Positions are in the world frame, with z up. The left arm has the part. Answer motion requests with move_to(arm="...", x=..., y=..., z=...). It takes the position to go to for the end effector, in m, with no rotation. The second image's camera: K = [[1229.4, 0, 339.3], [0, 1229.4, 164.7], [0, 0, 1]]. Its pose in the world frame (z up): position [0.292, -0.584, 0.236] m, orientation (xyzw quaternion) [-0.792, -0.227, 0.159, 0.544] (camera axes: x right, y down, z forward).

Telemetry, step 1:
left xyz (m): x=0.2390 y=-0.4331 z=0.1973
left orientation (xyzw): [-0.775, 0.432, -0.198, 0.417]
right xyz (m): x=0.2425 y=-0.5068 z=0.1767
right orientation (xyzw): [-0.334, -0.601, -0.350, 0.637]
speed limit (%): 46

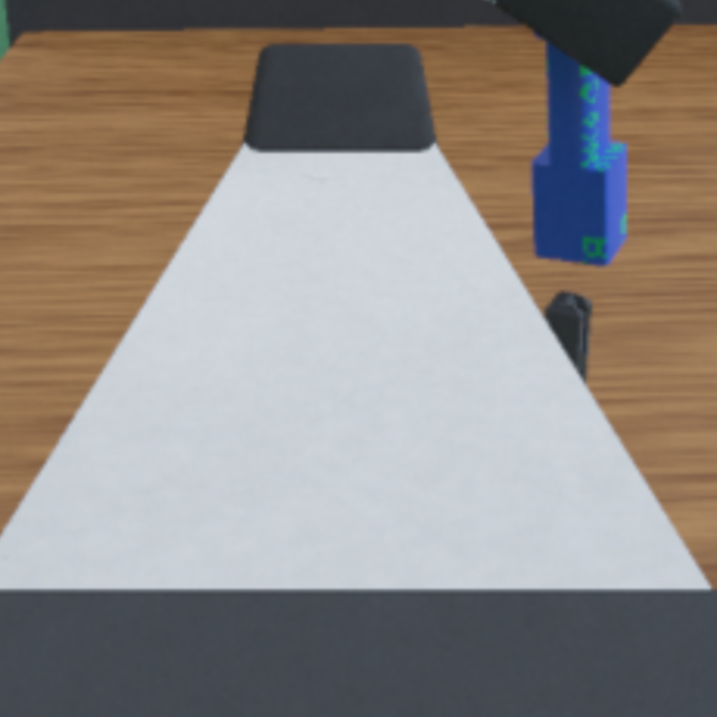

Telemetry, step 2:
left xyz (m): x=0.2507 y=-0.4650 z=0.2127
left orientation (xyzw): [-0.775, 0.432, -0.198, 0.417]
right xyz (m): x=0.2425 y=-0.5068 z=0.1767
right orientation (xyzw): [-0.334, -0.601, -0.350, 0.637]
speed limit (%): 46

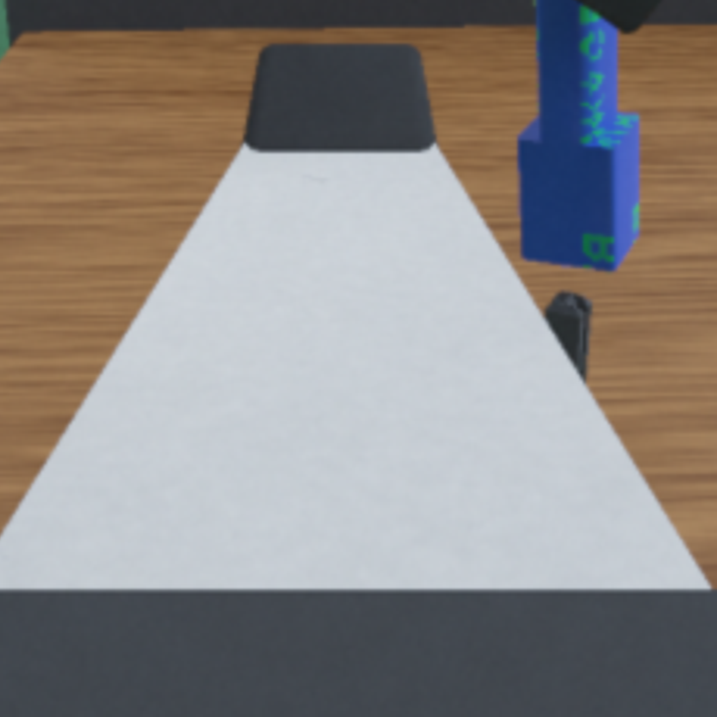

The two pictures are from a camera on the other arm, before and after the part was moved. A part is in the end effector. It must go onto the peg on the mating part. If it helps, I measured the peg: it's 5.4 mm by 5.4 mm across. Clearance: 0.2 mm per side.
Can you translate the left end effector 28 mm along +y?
move_to(arm="left", x=0.2507, y=-0.4370, z=0.2127)
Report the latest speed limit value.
46%
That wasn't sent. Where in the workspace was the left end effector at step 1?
x=0.2390 y=-0.4331 z=0.1973
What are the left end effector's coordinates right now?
x=0.2507 y=-0.4650 z=0.2127
